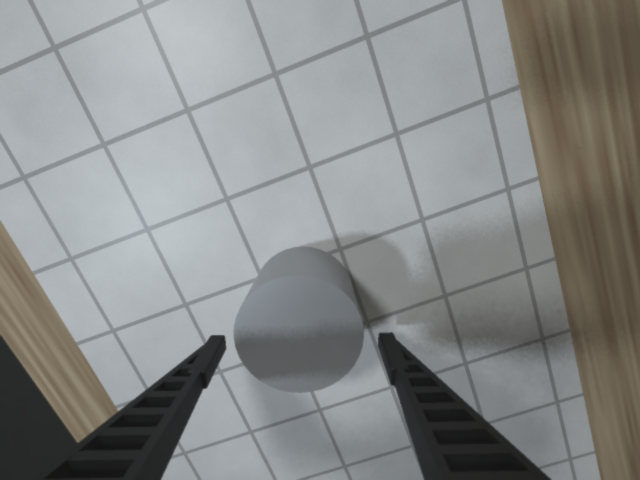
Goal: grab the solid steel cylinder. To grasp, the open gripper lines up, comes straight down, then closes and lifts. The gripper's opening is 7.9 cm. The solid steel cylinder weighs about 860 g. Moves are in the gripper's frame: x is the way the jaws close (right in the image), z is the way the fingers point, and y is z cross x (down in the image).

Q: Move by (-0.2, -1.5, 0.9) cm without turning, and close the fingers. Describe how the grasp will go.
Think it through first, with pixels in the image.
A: Open fingertips: (224, 307) and (371, 304)
Their height above the table: 1.0 cm
Way in: clear.
The fingers overlap it by 3.6 cm from their tips.
Width at the pads: 5.5 cm
Once gripped, the pads press on it head-on.
Weight: about 860 g
Center of mass: (301, 312), 0.3 cm horizontally from the middle of where it's gripped
The pads can hold that.
Answer: It's held firmly, and lifts cleanly.

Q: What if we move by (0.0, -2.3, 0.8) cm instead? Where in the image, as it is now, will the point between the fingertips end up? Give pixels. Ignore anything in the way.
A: (301, 293)

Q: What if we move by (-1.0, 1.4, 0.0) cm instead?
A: (283, 364)
